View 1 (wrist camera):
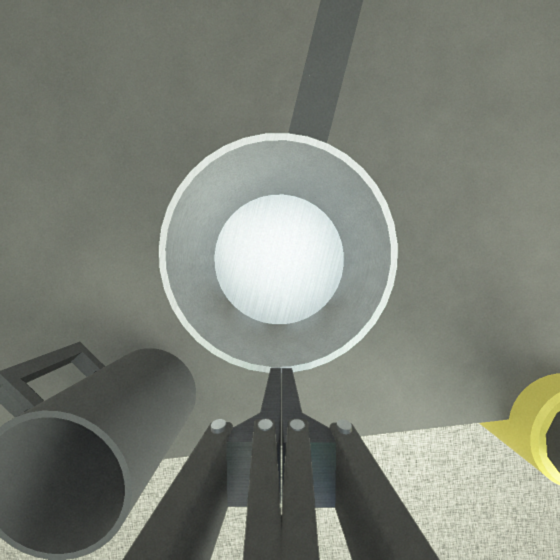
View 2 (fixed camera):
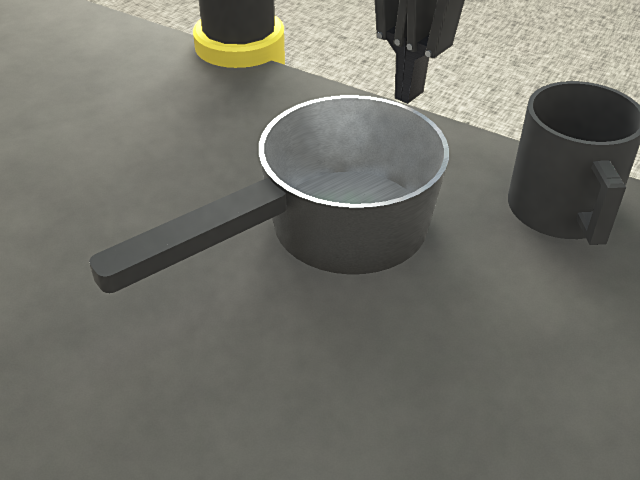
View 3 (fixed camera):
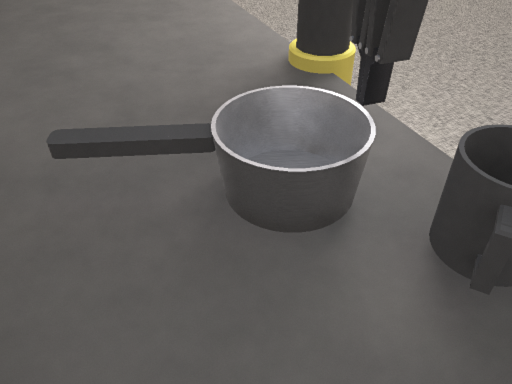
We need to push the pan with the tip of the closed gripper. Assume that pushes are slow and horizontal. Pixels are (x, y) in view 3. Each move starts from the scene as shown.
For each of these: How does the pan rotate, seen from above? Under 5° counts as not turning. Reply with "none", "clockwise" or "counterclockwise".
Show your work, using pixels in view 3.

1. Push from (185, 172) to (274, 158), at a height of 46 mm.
Center of mass: (280, 163)
Looking along the push, its line passes 18 mm right of the center of mass.
Pushing on the right turns it counterclockwise.
Answer: counterclockwise

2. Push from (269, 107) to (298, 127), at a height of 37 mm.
Center of mass: (280, 163)
Looking along the push, its line passes 38 mm left of the center of mass.
Pushing on the left turns it clockwise.
Answer: clockwise

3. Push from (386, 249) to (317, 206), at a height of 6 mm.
Center of mass: (280, 163)
Looking along the push, its line passes 1 mm left of the center of mass.
That leaves almost no lever to turn it.
Answer: none
